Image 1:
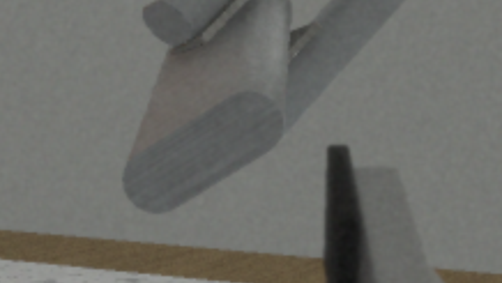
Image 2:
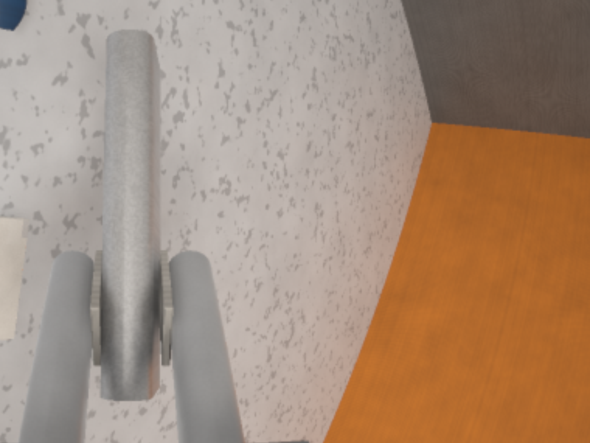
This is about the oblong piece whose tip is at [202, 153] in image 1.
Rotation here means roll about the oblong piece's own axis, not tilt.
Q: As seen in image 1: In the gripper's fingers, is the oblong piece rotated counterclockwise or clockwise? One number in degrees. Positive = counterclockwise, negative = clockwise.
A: -7
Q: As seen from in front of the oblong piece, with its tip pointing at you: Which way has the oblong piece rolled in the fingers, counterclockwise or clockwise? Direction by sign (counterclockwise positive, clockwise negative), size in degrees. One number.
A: -7
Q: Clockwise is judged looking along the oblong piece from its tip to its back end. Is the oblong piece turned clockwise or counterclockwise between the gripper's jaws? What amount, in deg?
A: 7° clockwise
